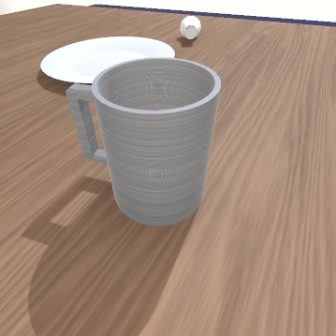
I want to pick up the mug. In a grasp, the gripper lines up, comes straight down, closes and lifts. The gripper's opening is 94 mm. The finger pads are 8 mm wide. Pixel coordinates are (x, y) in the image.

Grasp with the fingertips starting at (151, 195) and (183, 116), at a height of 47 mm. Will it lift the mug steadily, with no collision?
Yes.
